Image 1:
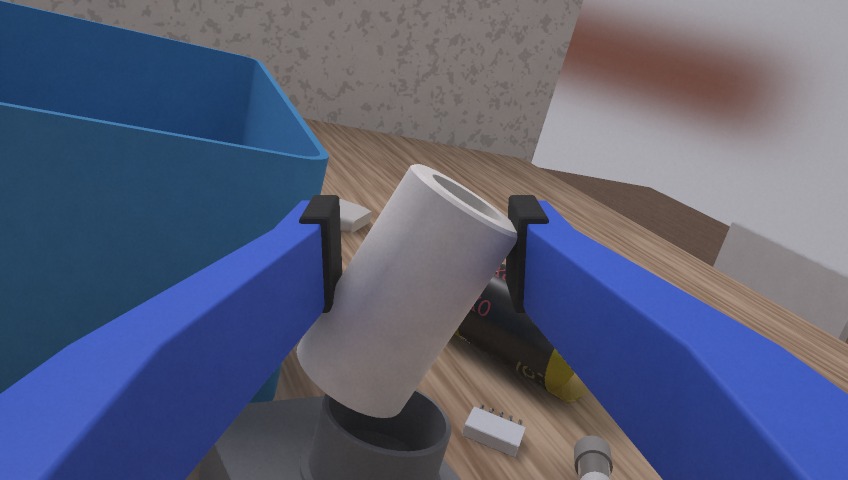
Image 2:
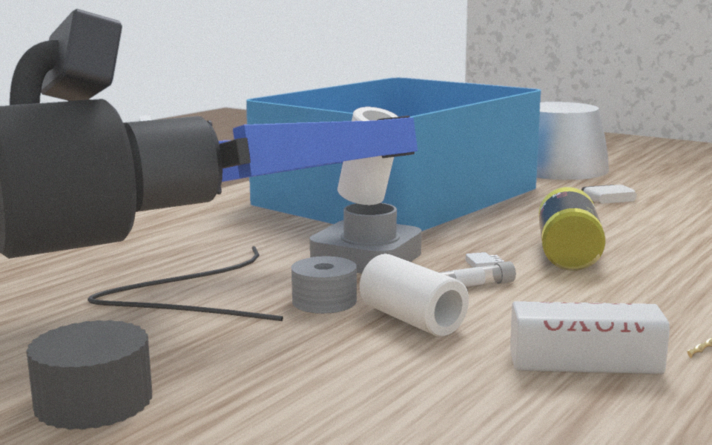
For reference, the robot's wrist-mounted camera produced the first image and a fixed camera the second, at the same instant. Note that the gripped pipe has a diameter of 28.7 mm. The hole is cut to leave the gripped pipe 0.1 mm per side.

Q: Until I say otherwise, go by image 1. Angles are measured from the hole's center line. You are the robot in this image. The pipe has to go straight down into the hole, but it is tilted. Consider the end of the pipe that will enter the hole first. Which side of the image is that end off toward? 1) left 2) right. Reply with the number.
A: 1

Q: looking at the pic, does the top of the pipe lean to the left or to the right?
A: right

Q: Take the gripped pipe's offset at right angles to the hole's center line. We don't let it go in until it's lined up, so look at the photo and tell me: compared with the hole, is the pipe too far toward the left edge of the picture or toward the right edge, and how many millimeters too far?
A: Toward the left edge, 10.9 mm

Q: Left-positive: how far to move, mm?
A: -10.9 mm

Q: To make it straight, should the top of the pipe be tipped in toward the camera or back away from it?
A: It should be tipped 4 degrees in toward the camera.

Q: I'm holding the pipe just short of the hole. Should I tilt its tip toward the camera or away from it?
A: Away from the camera.

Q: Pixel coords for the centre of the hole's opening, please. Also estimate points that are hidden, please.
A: (388, 412)

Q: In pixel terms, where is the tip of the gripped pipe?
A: (350, 375)

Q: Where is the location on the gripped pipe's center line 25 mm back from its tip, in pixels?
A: (406, 290)

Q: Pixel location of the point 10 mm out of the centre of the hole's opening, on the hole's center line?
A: (398, 376)

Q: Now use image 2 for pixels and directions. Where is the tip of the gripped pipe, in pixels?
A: (360, 193)

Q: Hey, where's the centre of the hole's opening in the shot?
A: (370, 208)

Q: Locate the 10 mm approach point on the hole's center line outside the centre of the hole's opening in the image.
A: (370, 192)

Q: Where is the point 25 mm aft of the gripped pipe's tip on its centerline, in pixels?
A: (369, 156)

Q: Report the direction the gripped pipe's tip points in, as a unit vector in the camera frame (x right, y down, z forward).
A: [-0.19, 0.86, 0.48]

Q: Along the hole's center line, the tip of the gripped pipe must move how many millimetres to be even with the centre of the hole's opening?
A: 7.3 mm

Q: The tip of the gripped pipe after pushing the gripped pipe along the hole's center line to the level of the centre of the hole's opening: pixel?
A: (360, 204)

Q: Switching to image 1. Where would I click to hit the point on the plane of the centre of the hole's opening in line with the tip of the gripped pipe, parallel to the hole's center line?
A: (343, 401)

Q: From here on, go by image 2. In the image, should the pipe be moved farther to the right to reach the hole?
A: Yes

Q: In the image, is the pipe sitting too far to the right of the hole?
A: No

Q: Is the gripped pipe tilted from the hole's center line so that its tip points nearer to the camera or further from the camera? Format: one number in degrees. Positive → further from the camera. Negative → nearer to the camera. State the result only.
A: 13

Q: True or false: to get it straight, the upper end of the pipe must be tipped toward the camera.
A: False

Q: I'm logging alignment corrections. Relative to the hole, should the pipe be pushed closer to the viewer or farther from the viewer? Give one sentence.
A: It should be pushed closer to the viewer.

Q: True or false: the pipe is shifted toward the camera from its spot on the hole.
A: False
